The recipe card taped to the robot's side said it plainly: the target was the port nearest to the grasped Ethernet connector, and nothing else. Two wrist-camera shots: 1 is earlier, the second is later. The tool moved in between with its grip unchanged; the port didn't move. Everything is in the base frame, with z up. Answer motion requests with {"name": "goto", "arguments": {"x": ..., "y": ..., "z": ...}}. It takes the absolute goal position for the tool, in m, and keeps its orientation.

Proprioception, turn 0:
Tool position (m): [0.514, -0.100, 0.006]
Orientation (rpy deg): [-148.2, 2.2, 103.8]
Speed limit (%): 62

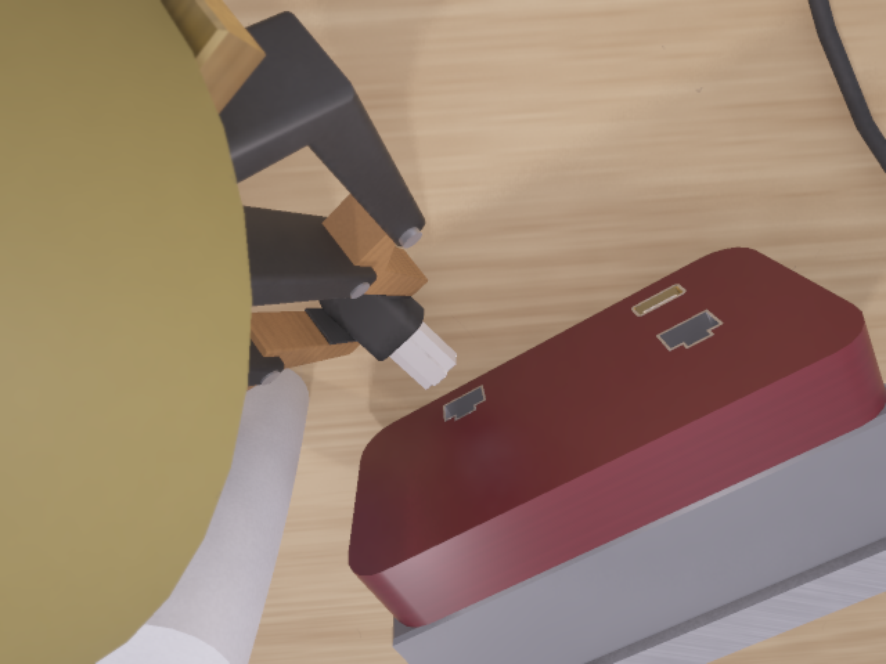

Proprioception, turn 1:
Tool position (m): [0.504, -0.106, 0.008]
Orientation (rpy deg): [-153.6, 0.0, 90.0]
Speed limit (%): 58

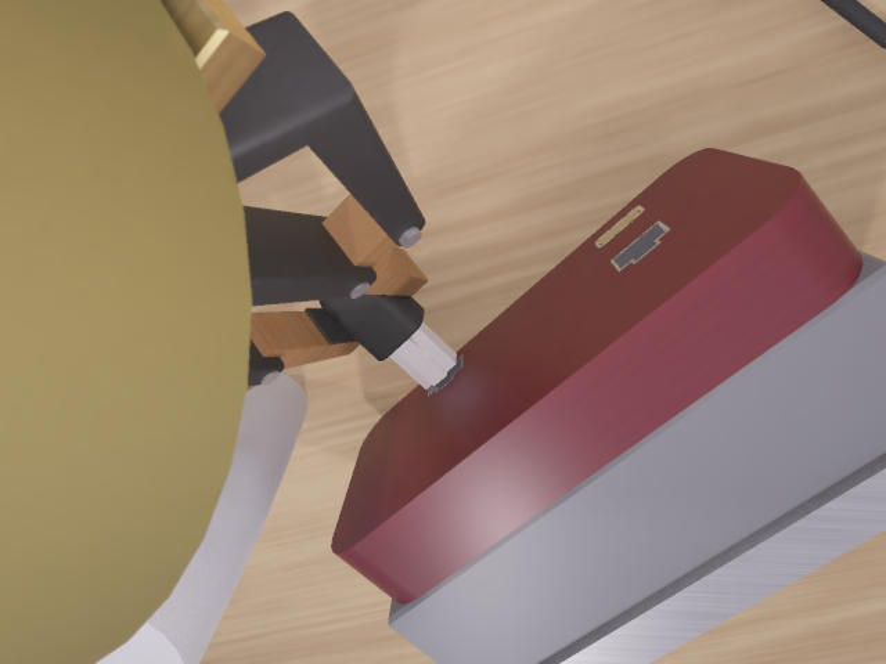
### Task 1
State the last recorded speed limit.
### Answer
58%

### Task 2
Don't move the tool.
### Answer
{"name": "goto", "arguments": {"x": 0.504, "y": -0.106, "z": 0.008}}
